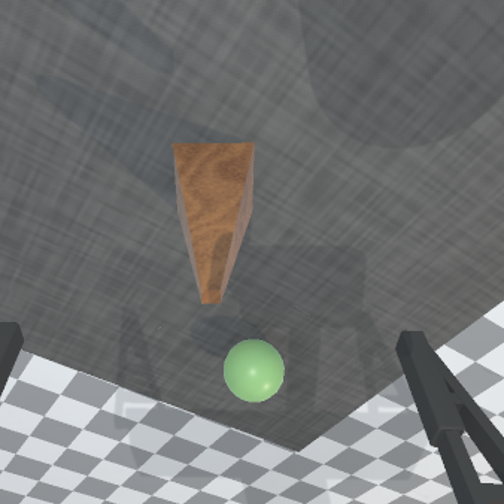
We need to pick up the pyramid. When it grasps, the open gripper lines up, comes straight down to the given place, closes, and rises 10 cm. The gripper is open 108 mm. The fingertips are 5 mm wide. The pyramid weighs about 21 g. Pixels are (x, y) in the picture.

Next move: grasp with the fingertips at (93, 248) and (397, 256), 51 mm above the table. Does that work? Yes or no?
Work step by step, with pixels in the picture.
Way in: clear.
The fingers overlap it by 24 mm from their tips.
Width at the pads: 16 mm
Once gripped, the pads press on it about 10° from head-on.
Weight: about 21 g
Center of mass: (213, 206), 1 mm horizontally from the middle of where it's gripped
The pads can hold that.
Answer: Yes
